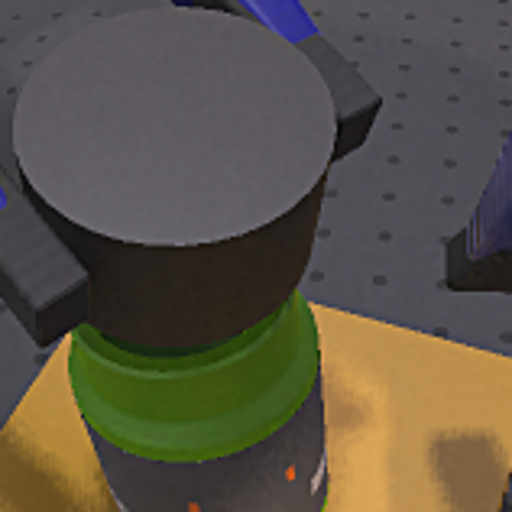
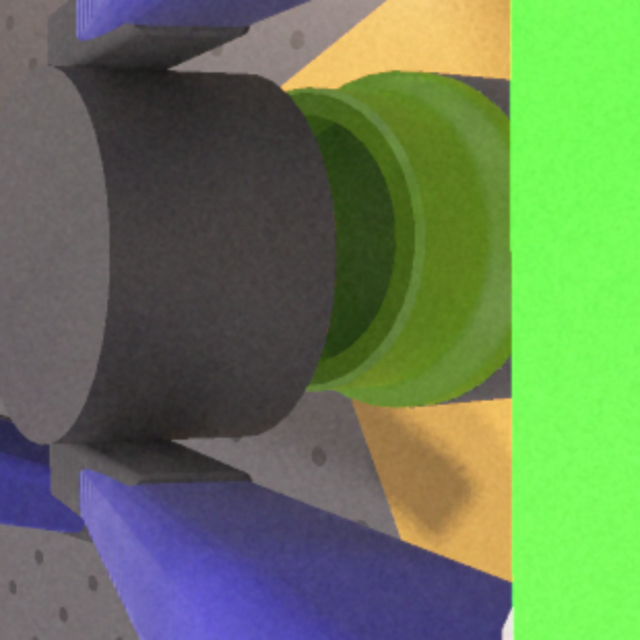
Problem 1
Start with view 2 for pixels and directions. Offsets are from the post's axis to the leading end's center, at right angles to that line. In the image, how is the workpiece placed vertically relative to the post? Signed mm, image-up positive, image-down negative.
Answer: -2.0 mm

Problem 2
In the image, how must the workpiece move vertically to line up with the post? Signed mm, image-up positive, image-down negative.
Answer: +2.0 mm

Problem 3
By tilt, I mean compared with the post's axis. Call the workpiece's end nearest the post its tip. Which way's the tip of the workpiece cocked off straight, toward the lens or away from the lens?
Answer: Toward

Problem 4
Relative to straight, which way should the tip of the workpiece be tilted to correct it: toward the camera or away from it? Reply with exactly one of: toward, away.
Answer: away

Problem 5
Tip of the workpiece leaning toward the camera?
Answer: Yes

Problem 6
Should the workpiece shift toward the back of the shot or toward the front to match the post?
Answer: Toward the back

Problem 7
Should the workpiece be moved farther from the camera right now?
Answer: Yes

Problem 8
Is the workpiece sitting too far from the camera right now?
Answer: No
